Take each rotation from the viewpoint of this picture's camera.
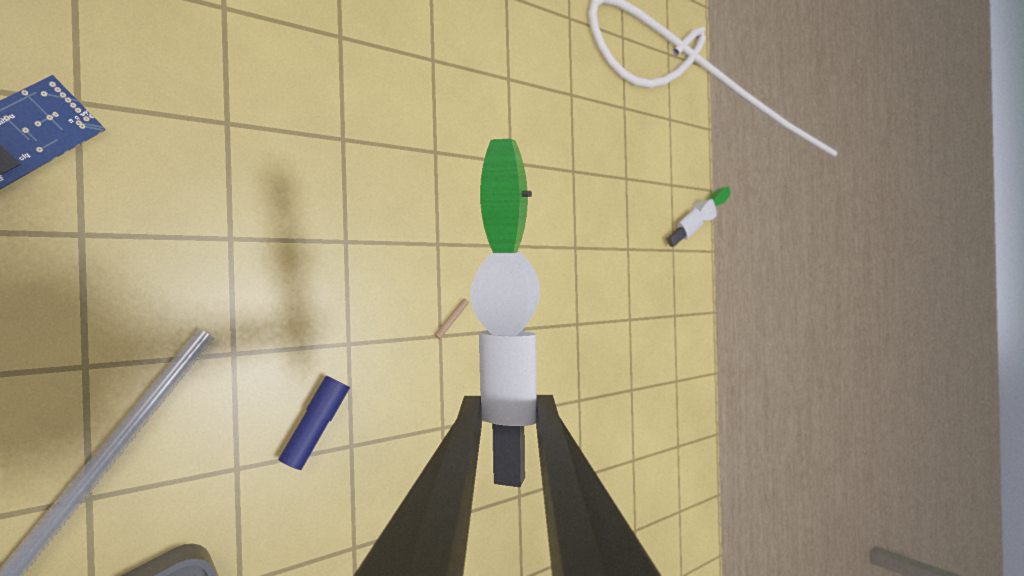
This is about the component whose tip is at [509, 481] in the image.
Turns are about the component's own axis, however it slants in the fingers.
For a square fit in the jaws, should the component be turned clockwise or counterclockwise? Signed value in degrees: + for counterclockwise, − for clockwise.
16

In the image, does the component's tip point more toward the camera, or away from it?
away
